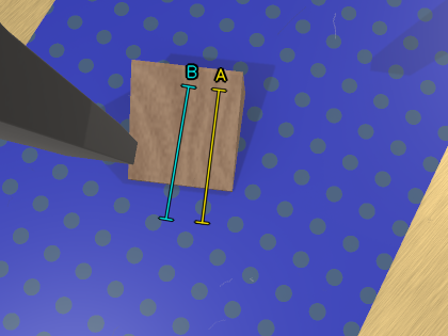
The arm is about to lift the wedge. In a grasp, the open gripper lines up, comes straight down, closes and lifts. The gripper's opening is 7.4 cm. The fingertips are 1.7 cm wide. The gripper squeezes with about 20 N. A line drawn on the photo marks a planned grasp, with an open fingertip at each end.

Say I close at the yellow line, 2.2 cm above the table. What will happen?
A finger hits the wedge on the way in.
